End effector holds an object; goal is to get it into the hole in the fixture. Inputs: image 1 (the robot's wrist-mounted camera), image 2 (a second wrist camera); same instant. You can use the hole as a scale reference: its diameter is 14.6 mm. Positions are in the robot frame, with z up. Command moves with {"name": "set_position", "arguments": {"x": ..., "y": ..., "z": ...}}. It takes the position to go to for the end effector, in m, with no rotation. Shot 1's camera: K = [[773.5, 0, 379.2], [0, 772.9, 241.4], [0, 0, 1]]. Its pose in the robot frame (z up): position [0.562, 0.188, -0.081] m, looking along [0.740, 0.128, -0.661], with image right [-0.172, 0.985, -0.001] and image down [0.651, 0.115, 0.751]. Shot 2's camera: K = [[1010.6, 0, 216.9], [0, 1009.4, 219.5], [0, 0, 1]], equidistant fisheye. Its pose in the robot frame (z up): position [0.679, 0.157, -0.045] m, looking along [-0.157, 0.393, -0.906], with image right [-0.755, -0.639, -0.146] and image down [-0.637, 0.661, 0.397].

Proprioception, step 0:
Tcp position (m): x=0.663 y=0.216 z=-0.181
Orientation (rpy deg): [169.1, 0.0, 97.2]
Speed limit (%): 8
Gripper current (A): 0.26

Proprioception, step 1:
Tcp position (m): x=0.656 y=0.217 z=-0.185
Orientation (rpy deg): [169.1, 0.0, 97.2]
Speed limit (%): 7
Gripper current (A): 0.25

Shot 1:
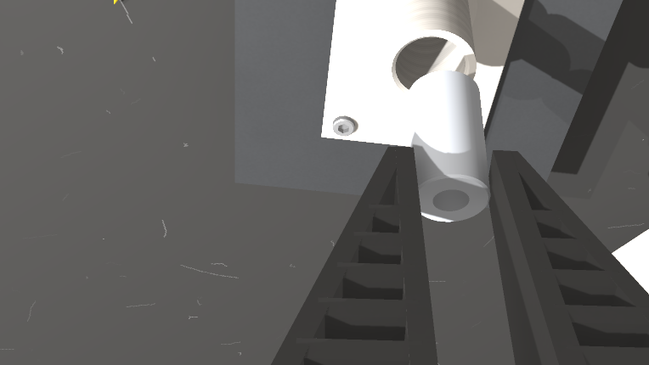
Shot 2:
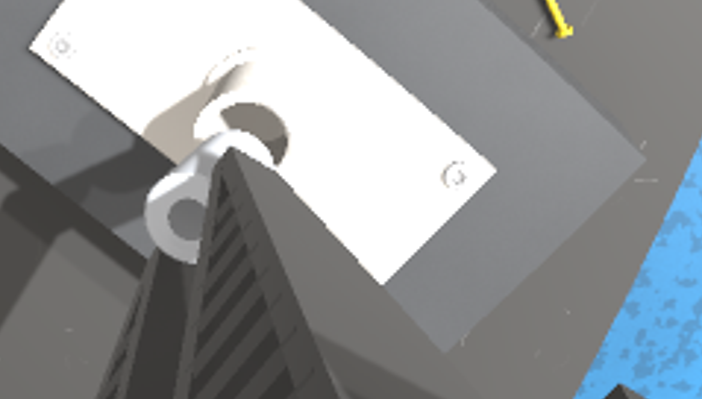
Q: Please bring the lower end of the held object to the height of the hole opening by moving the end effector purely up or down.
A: {"name": "set_position", "arguments": {"x": 0.656, "y": 0.217, "z": -0.194}}
